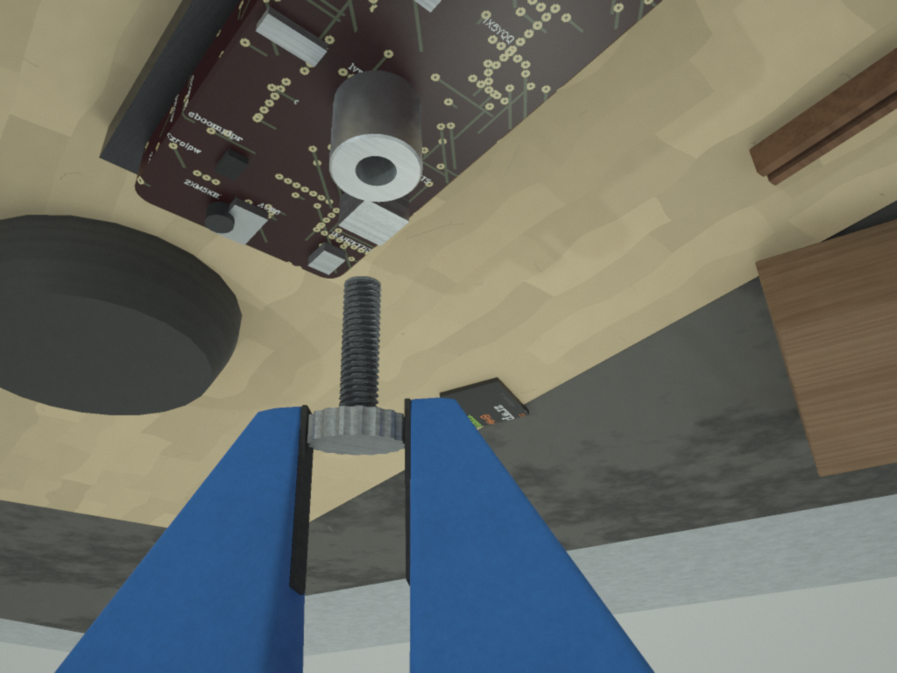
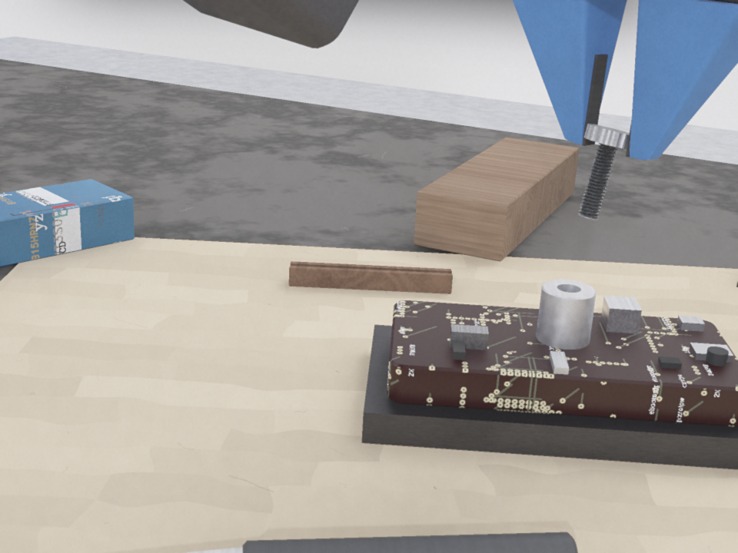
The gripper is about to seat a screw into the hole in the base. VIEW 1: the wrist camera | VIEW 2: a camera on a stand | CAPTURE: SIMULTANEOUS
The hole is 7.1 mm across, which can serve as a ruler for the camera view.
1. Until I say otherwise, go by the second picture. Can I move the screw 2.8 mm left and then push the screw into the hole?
No. Swing the screw's rear end 9° left and 8° toward the camera, pivoting on its tip. Then make that move, and guide it straight in.

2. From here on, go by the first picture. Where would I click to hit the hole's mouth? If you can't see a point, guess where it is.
[376, 171]

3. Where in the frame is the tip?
[362, 283]

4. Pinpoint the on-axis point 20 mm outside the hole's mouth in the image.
[374, 263]

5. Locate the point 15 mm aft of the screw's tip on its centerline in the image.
[359, 374]

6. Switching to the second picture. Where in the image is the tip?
[587, 217]

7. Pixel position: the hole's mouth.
[569, 288]

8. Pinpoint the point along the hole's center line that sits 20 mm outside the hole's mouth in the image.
[577, 224]

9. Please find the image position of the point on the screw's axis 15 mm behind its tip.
[602, 166]

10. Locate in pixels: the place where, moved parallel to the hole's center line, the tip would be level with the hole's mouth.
[578, 289]

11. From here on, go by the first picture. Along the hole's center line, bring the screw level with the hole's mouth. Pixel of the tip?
[366, 180]

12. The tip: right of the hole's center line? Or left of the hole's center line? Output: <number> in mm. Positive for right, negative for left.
-1.7

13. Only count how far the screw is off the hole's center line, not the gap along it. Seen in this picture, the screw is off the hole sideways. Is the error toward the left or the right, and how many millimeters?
Toward the left, 1.7 mm
